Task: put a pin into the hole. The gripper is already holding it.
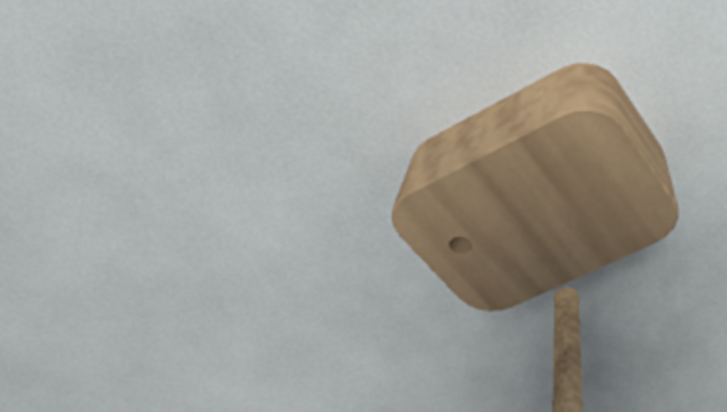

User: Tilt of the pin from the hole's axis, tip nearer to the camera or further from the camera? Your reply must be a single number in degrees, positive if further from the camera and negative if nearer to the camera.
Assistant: 0.4
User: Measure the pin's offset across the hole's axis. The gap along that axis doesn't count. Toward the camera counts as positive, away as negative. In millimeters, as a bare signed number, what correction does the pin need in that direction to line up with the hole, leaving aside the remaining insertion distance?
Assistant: -5.3
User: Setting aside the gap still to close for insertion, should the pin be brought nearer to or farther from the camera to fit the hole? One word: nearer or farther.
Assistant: farther
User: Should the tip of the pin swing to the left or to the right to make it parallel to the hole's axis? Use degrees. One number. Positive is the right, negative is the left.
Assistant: 0.3
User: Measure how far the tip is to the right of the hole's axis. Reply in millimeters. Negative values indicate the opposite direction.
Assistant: 20.4
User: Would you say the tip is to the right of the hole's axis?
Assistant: Yes
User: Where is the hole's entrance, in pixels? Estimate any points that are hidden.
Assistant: [460, 245]
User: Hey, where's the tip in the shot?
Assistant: [566, 296]
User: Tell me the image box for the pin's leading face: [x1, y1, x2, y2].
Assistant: [554, 287, 578, 305]
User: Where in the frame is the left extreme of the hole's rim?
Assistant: [448, 244]
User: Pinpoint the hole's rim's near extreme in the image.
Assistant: [461, 236]
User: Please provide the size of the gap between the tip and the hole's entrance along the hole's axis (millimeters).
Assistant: 13.5 mm
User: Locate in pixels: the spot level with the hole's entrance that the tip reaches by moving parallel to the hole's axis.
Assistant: [566, 233]
